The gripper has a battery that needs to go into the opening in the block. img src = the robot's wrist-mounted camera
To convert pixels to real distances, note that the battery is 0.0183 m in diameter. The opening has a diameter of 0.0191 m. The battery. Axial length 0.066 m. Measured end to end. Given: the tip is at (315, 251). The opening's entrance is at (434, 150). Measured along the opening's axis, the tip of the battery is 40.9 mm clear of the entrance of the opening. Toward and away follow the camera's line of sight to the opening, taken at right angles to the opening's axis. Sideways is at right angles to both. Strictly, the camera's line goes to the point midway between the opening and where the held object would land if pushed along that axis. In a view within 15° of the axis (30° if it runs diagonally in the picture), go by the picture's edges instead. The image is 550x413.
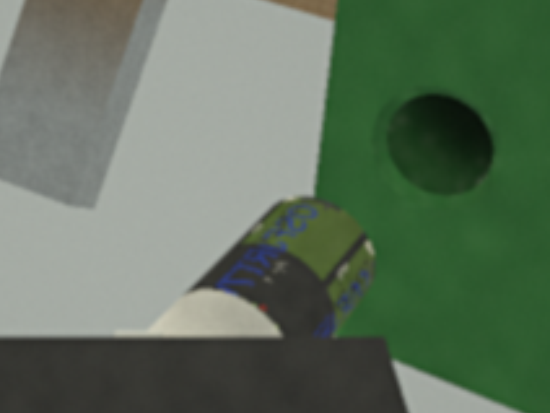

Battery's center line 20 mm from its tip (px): (251, 325)
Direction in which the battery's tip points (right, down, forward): [0.54, -0.47, 0.69]
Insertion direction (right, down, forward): [0.58, -0.45, 0.67]
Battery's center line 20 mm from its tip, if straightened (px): (244, 321)
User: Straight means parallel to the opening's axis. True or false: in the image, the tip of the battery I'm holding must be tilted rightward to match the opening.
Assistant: True
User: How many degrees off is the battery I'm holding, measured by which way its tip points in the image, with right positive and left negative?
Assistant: -3°
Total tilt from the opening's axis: 3°
